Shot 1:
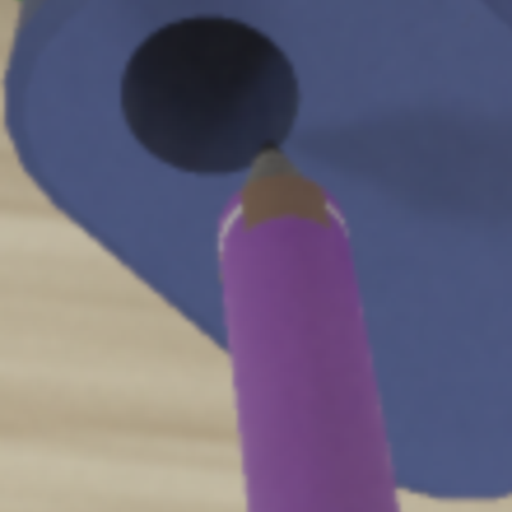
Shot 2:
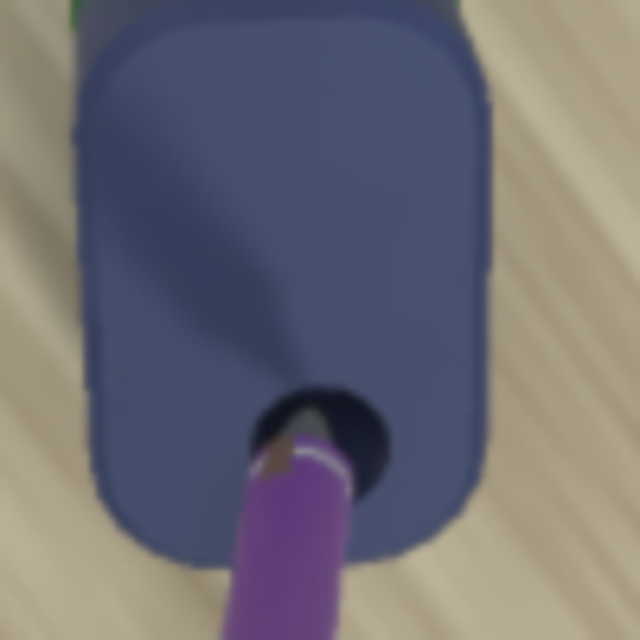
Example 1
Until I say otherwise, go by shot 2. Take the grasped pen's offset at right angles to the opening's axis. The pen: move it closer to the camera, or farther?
Farther
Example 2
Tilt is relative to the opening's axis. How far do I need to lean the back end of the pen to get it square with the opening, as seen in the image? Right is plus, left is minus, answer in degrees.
7°
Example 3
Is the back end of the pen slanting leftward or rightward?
It slants leftward.
